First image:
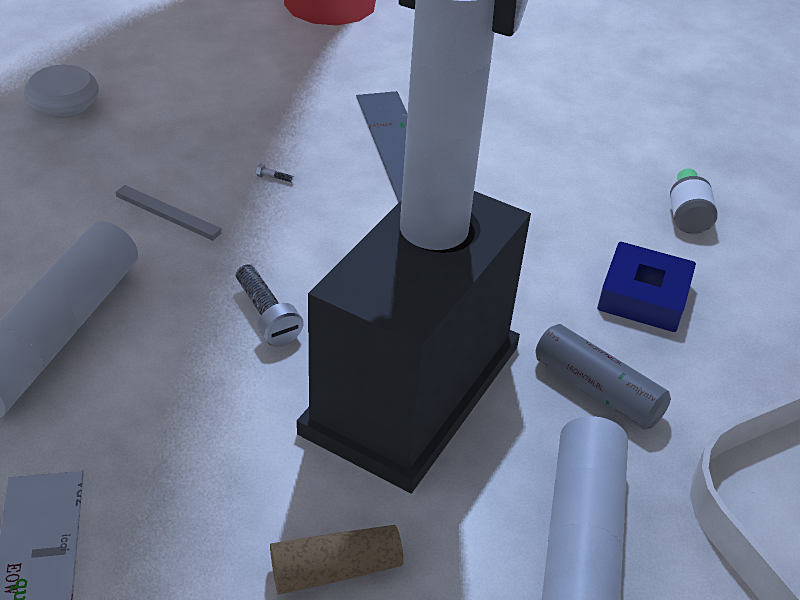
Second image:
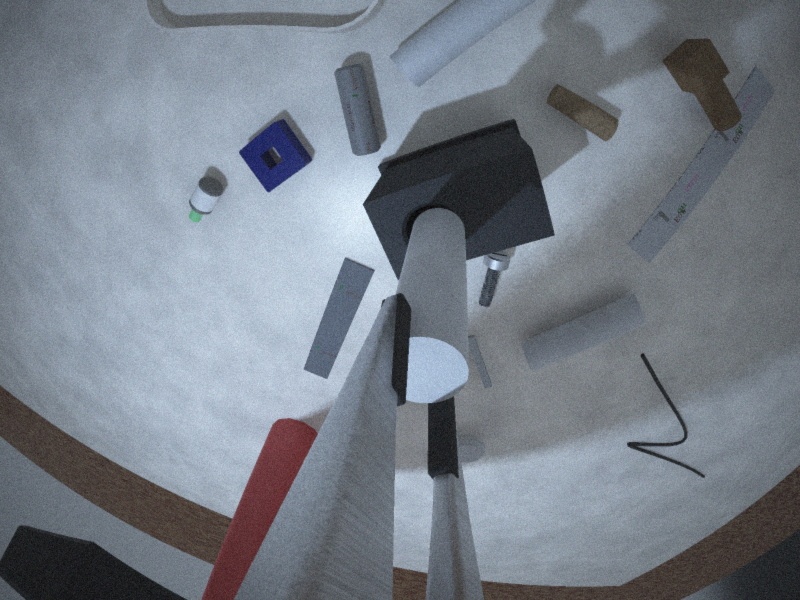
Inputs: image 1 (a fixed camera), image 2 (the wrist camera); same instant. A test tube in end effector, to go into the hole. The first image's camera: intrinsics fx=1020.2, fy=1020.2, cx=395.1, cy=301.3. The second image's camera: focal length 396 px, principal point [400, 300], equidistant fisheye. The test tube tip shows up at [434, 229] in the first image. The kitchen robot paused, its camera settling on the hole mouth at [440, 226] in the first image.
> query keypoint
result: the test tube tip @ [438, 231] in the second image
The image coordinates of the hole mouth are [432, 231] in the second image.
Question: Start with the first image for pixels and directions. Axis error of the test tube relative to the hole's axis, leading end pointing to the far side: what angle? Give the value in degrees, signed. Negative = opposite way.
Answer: 0
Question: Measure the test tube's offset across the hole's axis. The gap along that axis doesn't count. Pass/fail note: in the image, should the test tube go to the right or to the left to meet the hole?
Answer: To the right
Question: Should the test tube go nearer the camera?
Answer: No
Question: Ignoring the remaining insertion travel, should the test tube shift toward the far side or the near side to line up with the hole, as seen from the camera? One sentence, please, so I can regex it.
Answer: It should shift toward the far side.
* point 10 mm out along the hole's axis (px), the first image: [442, 206]
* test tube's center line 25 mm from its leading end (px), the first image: [439, 177]
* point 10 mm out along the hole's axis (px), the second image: [431, 239]
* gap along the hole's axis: 0 mm
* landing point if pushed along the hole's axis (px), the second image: [438, 231]
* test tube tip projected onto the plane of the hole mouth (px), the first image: [434, 229]
